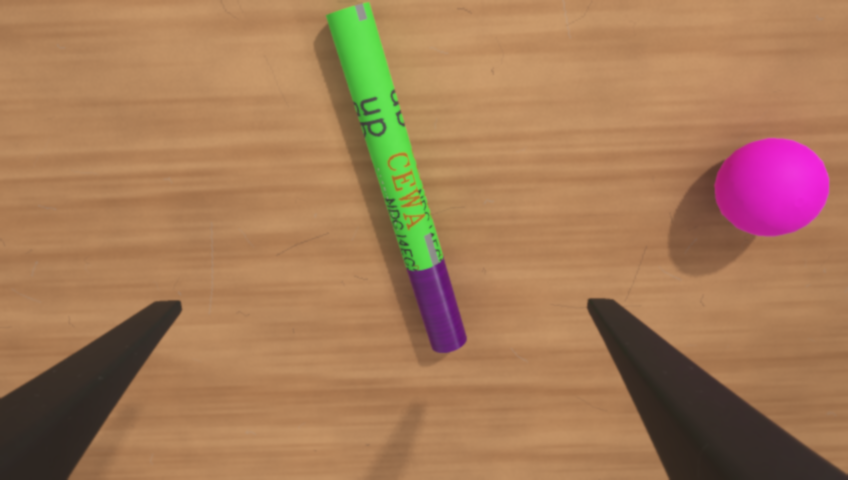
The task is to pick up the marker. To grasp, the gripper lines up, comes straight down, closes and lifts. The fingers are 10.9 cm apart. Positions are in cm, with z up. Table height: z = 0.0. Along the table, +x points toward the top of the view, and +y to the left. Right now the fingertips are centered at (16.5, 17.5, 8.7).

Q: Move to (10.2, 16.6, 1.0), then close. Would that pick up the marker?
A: No
